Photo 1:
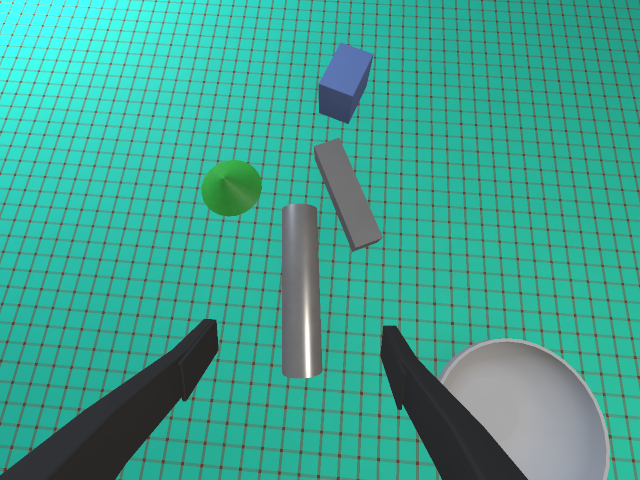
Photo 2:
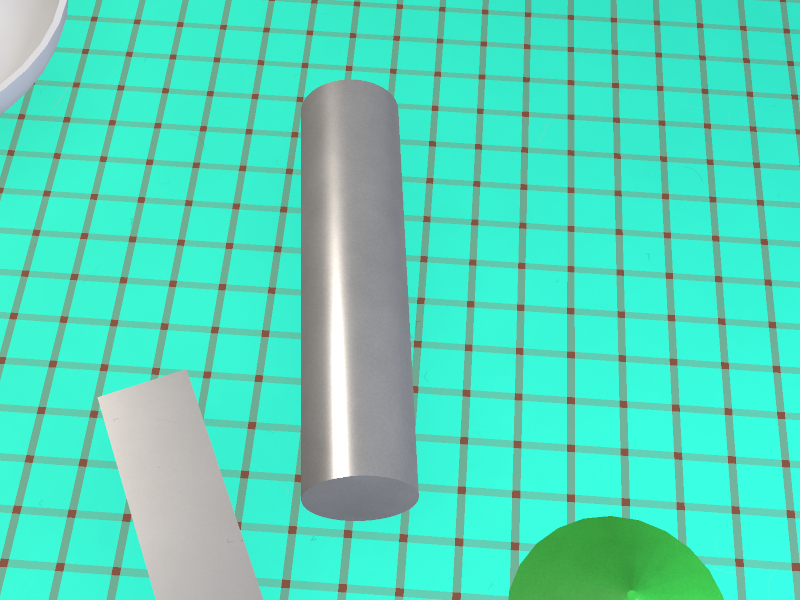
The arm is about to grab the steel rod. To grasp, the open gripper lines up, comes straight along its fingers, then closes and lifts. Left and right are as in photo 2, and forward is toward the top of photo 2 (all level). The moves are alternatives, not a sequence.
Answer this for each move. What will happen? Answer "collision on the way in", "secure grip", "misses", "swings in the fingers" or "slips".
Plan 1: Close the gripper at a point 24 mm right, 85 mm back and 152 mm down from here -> swings in the fingers
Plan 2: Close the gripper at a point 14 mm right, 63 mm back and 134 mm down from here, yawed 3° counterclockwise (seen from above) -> slips
